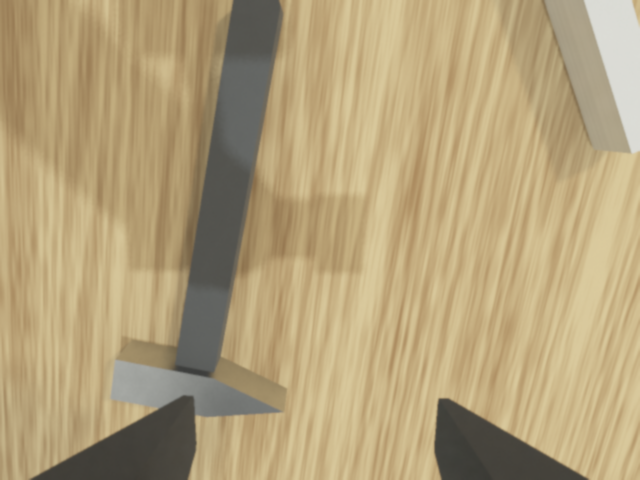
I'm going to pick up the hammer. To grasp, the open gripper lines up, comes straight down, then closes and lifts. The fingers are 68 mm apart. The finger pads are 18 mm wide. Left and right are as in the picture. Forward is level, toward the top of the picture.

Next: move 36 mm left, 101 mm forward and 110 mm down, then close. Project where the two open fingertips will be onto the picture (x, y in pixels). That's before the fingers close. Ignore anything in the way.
[163, 77] and [313, 79]

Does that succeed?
No
